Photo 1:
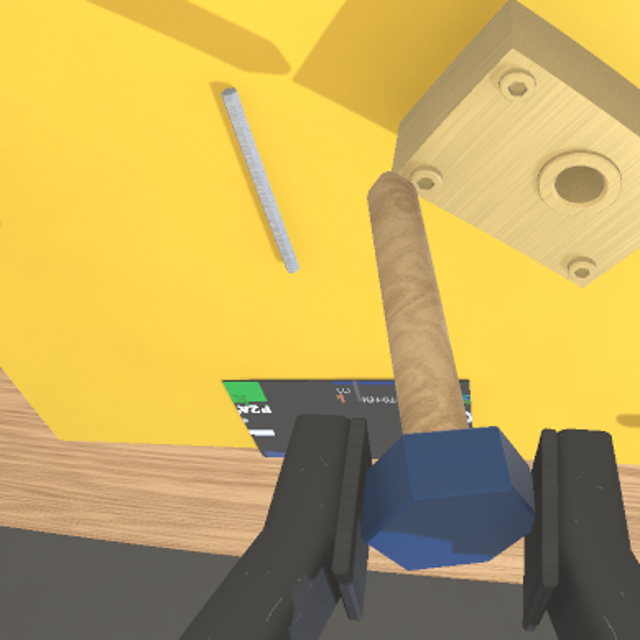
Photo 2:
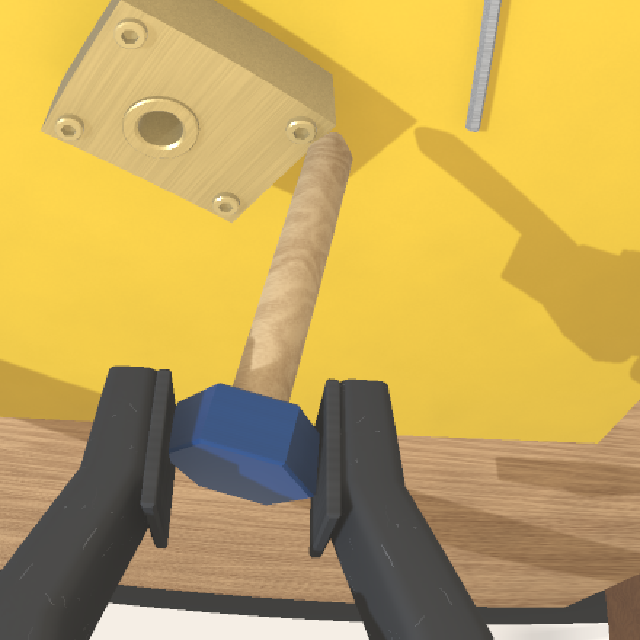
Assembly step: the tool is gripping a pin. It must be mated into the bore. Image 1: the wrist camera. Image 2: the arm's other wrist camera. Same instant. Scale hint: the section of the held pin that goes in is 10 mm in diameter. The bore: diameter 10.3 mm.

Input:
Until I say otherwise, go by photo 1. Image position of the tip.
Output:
[388, 179]
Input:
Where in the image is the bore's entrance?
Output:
[579, 187]
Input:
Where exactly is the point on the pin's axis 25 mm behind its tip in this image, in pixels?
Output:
[404, 260]
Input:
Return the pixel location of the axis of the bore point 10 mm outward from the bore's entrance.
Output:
[582, 220]
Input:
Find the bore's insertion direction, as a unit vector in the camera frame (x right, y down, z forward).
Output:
[0.06, -0.88, 0.46]
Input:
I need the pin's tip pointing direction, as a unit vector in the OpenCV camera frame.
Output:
[-0.16, -0.84, 0.51]
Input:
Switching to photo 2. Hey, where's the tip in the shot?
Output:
[334, 139]
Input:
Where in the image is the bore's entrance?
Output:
[160, 130]
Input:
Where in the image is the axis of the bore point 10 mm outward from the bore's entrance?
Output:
[153, 159]
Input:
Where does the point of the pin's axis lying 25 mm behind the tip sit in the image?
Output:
[311, 219]
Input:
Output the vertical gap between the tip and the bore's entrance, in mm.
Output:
1
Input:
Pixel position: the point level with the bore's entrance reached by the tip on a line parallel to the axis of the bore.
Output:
[334, 137]
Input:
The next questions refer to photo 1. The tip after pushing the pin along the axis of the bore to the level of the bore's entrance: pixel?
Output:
[389, 177]
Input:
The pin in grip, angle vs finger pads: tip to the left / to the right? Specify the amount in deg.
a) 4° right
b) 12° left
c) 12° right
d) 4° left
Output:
b
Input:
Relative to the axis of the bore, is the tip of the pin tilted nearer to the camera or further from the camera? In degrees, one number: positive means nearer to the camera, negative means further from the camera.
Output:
-3
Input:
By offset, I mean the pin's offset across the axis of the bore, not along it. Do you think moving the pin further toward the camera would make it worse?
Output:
Yes
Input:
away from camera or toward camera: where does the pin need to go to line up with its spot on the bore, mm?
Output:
away from camera, 1 mm
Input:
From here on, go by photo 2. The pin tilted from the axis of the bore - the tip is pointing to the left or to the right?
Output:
Right
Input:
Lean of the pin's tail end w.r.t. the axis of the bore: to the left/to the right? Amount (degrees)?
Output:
12° left
